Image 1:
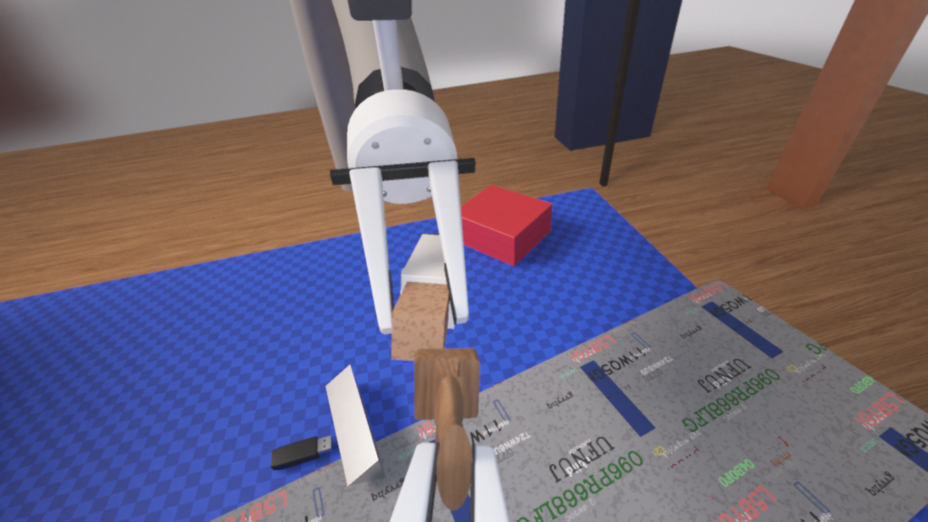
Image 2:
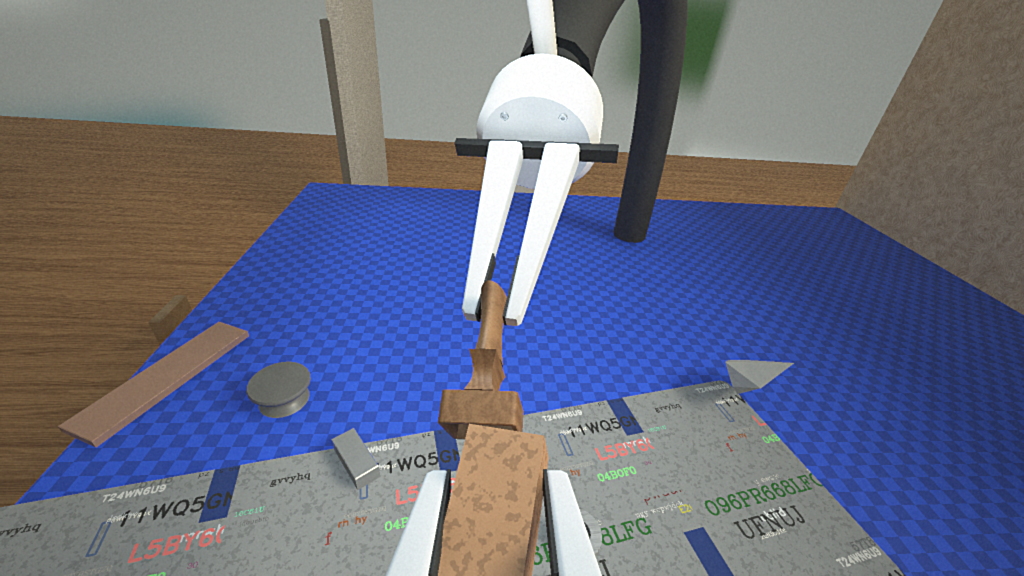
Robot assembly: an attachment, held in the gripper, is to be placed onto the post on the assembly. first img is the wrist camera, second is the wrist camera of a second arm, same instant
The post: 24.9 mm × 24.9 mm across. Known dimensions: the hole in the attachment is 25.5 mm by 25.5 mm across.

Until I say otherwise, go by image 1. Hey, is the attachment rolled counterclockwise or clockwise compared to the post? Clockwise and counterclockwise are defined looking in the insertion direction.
Counterclockwise
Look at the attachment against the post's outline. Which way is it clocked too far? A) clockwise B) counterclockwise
B
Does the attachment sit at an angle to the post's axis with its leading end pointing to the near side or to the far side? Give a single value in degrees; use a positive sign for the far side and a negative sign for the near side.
6
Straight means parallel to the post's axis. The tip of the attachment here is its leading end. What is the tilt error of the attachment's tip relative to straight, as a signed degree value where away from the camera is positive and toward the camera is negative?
+6°
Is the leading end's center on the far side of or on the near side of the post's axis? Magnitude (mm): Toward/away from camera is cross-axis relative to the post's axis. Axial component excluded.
13.7 mm to the far side
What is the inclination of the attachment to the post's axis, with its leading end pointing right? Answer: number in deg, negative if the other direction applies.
-6
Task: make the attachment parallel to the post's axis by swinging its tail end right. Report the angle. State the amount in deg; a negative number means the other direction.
-6
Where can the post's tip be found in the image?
[417, 338]
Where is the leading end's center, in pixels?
[445, 376]
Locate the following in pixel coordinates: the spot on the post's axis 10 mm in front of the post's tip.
[414, 349]
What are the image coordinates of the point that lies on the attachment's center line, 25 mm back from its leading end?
[448, 407]
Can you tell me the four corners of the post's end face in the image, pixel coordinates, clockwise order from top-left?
[391, 313], [444, 317], [442, 362], [391, 359]
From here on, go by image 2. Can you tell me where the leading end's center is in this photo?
[482, 432]
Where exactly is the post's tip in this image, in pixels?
[510, 441]
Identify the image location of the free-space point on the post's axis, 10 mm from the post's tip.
[516, 413]
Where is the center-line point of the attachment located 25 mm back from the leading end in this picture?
[487, 371]
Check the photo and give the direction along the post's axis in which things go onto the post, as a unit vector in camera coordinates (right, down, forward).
[-0.19, 0.80, -0.57]
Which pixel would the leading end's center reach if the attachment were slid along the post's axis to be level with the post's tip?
[478, 448]
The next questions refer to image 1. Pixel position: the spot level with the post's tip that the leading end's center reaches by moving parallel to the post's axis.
[446, 369]
